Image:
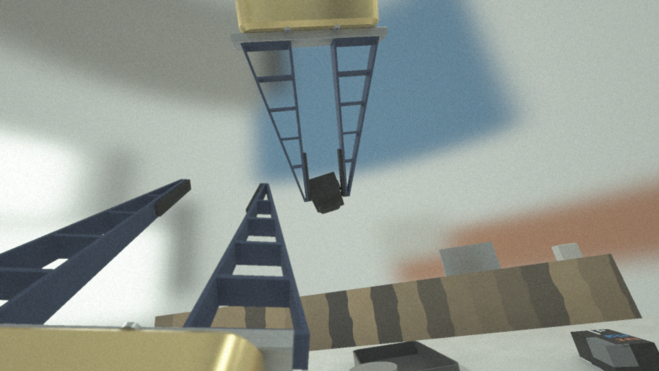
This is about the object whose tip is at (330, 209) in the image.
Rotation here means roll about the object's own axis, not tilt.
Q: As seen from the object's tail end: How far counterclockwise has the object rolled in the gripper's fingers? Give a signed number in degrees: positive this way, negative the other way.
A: -16
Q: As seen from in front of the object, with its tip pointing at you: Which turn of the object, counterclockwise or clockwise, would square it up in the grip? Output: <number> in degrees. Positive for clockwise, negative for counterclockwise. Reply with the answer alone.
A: +16
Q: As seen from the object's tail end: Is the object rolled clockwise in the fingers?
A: Yes
